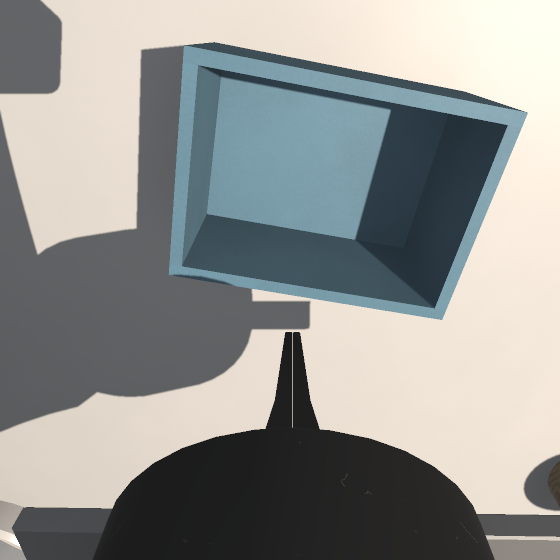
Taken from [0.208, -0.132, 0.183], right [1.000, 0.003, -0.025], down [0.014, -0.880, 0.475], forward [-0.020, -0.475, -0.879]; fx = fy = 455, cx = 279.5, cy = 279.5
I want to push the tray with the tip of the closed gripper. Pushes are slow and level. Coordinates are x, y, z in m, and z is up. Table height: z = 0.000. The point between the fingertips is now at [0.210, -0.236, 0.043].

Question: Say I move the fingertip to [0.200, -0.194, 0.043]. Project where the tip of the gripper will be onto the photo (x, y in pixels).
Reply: [267, 244]

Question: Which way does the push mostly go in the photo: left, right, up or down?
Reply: up

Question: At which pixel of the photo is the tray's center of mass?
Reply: [324, 174]

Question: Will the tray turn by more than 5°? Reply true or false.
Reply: true
